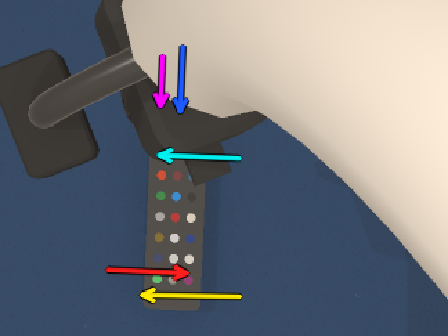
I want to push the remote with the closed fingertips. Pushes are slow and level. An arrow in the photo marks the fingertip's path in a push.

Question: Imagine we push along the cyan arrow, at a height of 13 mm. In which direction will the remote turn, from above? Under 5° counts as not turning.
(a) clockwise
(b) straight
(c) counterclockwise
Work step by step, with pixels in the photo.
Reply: The push goes from (239, 158) to (159, 155).
In the photo, it goes mostly left.
The center of mass is at (176, 201).
The push's line passes above the center of mass.
Pushing left, above the center of mass, turns it counterclockwise.
Answer: c
